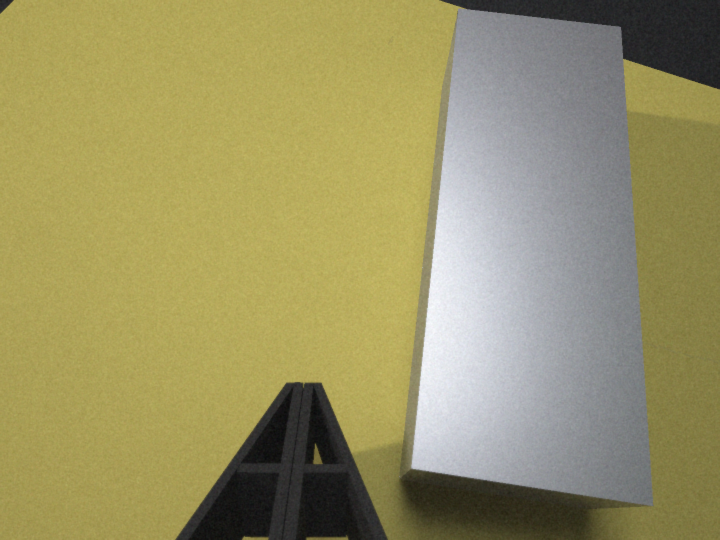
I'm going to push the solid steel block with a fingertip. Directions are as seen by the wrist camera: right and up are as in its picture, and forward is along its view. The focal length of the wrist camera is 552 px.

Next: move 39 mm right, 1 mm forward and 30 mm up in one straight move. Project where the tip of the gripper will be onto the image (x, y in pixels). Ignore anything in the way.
[491, 264]

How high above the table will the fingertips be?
25 mm

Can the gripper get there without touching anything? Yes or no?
No

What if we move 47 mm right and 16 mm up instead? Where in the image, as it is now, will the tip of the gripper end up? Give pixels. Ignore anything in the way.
[530, 334]

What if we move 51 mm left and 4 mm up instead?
[61, 391]

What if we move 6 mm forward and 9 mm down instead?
[307, 445]

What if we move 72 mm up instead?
[305, 61]

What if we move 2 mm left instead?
[293, 411]
